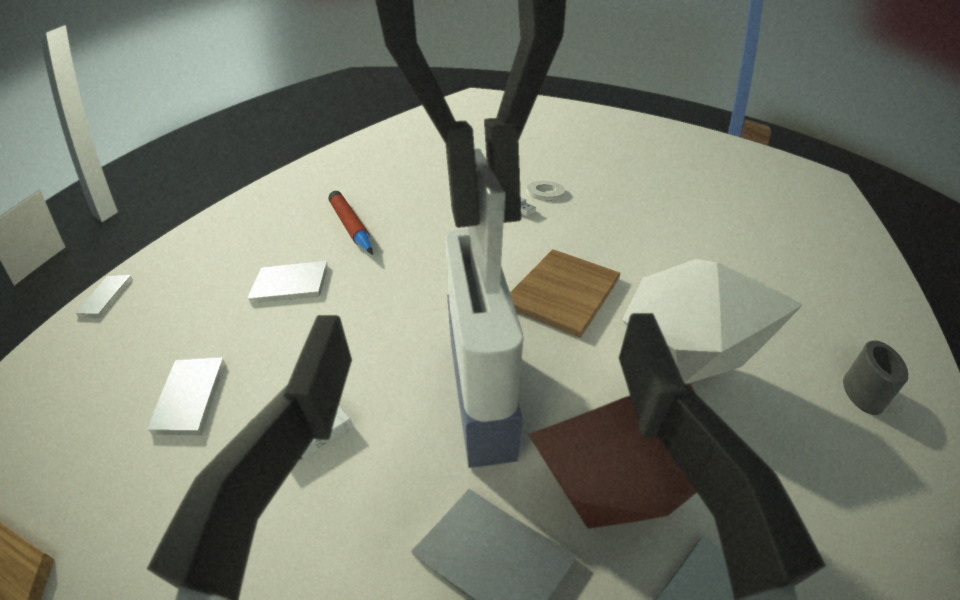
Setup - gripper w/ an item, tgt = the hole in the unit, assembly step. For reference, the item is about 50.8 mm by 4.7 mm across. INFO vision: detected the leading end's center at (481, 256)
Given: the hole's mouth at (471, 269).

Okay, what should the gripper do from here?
Tilt the item's tail end 4.1° toward the viewer, pivoting on its leading end. Move the item 3.7 mm to the left. Then push it straight in.
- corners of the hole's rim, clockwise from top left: (458, 236), (470, 235), (488, 311), (473, 312)
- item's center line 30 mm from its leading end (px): (483, 181)
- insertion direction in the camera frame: [0.01, 0.78, 0.63]
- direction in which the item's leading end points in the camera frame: [-0.02, 0.82, 0.57]
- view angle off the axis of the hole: 55.1°
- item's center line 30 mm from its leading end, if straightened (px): (480, 183)
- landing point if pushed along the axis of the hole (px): (481, 268)
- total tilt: 4.5°
